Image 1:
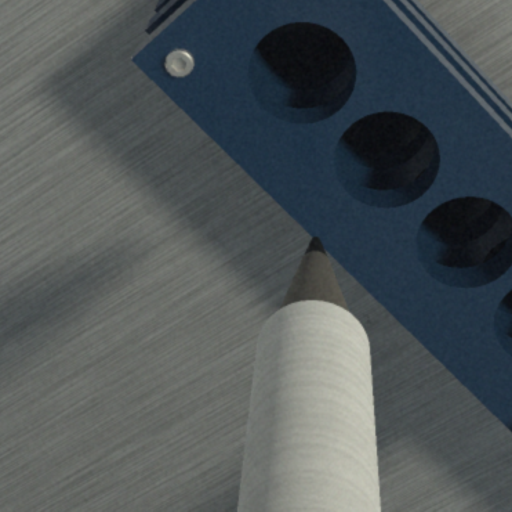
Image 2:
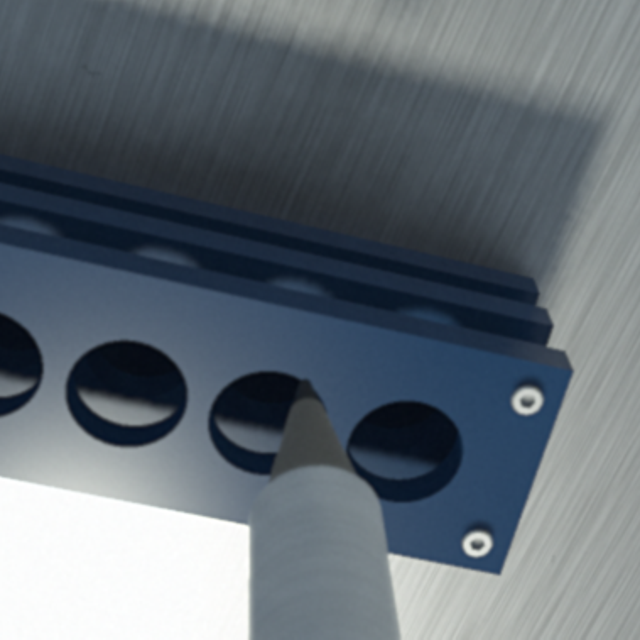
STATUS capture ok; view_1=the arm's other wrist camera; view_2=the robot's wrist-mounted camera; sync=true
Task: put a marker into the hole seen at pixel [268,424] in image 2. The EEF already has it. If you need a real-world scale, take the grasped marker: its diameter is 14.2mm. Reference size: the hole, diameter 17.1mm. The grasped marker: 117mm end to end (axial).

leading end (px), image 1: x=315, y=240
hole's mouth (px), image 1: x=386, y=160
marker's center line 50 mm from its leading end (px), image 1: x=310, y=466
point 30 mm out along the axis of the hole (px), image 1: x=404, y=259
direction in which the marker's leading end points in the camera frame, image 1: [0.05, -0.26, 0.96]
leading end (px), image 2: x=305, y=383
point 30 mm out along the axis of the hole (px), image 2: x=259, y=557
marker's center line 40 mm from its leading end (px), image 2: x=320, y=592
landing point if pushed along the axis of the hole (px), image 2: x=305, y=341
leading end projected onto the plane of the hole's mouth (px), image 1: x=315, y=203
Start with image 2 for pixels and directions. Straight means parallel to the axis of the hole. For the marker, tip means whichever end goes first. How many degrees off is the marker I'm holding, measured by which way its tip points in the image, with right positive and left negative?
-2°
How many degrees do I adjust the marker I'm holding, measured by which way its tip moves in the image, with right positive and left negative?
2°
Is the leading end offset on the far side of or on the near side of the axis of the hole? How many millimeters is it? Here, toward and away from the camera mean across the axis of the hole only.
near side, 13 mm
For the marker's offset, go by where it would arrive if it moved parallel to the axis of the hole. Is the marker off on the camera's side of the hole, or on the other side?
the camera's side
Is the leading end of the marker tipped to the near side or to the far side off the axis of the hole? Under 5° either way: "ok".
ok
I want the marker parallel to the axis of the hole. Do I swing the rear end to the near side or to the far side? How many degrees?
near side, 1°
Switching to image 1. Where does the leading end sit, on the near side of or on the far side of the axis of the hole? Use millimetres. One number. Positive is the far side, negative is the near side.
7
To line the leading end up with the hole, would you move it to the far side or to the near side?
near side
